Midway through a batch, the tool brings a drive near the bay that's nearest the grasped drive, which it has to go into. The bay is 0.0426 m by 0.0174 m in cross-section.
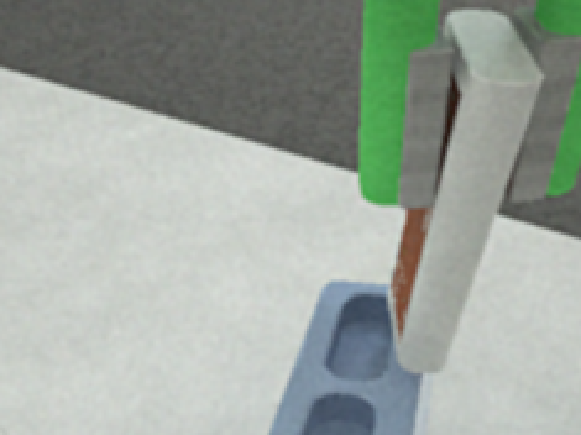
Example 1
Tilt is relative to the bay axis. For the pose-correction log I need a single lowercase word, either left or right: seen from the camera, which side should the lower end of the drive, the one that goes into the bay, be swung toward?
right
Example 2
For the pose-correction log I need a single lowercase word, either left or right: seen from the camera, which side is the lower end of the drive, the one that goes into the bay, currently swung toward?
left
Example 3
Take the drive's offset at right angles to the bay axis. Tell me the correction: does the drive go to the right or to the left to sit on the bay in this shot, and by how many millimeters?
To the left, 14.6 millimeters
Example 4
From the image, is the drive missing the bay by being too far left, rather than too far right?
No
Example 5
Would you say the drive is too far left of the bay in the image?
No
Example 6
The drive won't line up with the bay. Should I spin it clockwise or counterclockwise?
Spin it 13.4° clockwise.
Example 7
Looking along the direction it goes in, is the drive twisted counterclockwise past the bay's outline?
Yes.
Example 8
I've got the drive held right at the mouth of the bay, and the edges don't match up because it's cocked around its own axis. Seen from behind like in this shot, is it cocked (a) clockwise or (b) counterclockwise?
b
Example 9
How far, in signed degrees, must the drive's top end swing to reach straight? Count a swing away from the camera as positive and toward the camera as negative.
+3.7°
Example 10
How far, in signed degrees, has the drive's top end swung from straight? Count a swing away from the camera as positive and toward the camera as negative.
-3.7°
